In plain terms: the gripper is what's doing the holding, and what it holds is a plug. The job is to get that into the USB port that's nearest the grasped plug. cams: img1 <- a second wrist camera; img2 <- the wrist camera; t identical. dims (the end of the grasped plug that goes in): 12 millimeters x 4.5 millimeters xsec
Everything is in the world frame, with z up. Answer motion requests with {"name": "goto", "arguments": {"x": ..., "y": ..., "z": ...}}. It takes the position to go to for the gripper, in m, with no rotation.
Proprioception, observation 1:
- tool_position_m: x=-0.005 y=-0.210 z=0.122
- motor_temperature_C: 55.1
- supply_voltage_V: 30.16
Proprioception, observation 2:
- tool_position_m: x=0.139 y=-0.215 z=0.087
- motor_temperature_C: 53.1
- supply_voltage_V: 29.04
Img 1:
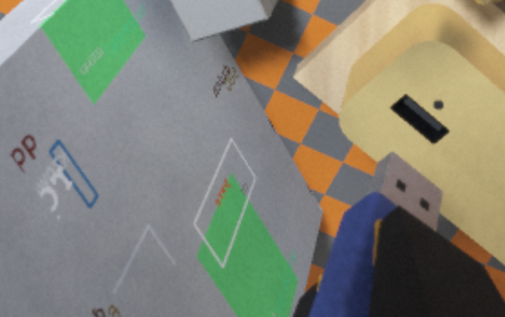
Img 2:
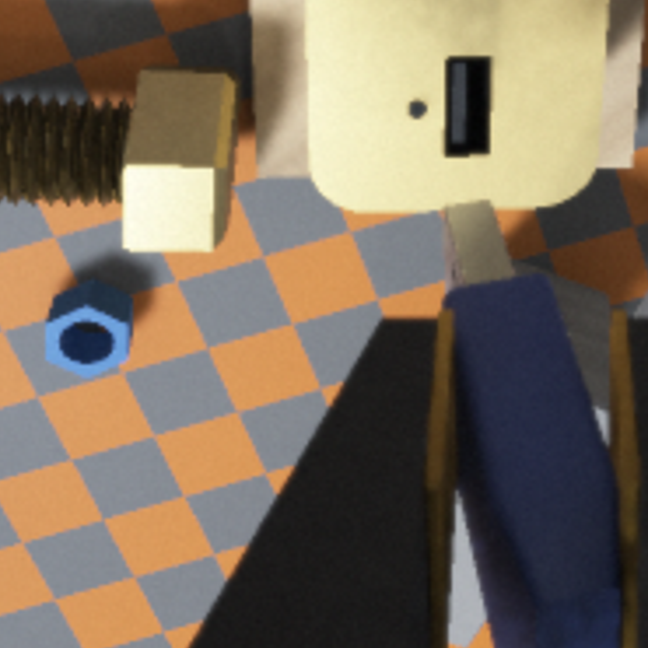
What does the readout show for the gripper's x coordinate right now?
0.139 m
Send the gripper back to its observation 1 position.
{"name": "goto", "arguments": {"x": -0.005, "y": -0.210, "z": 0.122}}
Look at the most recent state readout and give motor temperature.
53.1 C
